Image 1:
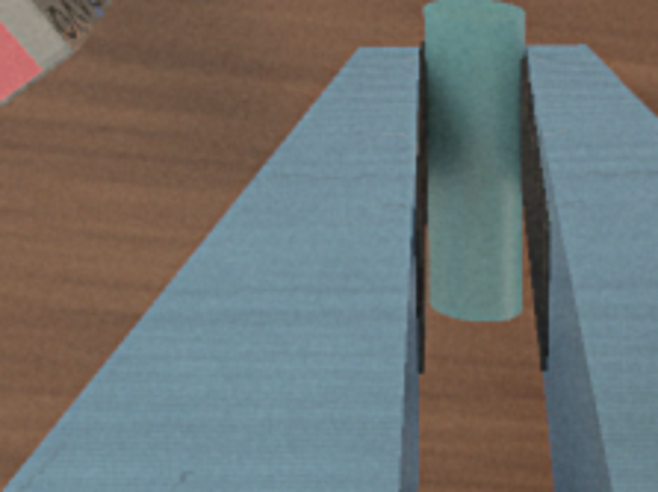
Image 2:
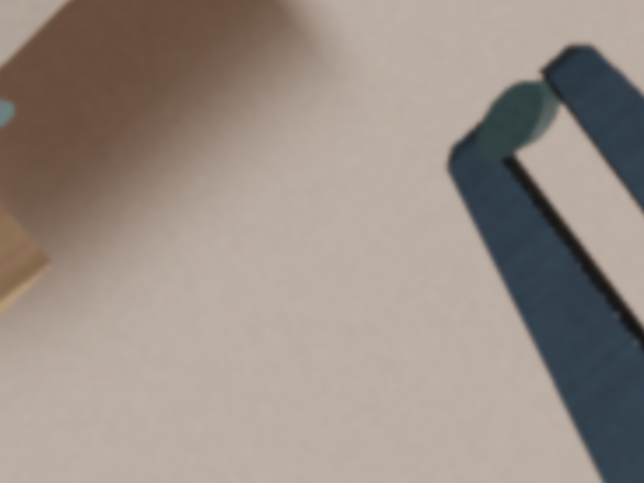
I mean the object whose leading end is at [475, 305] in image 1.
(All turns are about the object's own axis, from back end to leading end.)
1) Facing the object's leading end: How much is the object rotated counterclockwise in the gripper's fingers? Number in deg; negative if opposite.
14
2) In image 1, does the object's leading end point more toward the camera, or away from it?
Away
